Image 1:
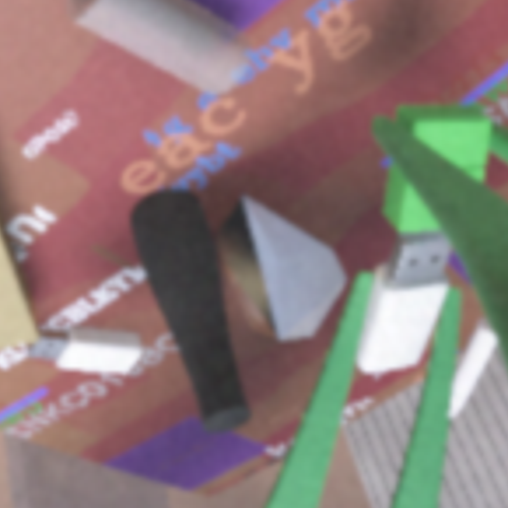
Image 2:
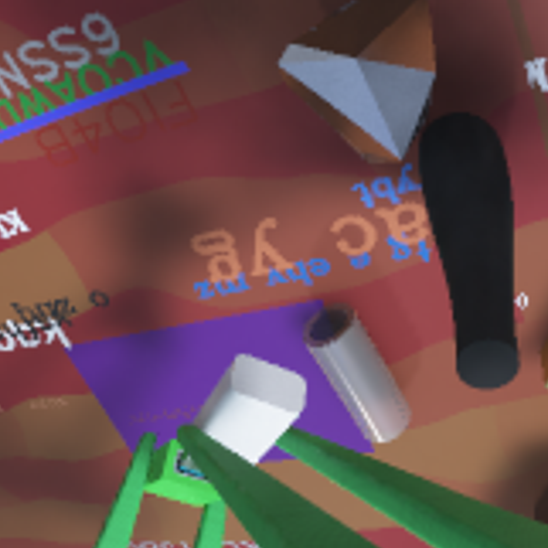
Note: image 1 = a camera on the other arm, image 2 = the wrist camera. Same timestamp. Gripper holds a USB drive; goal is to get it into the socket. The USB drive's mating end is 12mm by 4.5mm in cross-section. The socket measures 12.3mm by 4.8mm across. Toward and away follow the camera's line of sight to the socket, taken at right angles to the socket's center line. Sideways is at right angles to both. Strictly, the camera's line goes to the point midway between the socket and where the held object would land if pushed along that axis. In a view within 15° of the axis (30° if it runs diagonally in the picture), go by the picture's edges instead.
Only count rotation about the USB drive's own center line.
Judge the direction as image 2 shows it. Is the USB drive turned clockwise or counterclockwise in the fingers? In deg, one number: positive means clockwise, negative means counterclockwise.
24
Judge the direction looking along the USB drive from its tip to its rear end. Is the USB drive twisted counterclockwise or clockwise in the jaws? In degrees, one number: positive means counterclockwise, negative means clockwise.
24
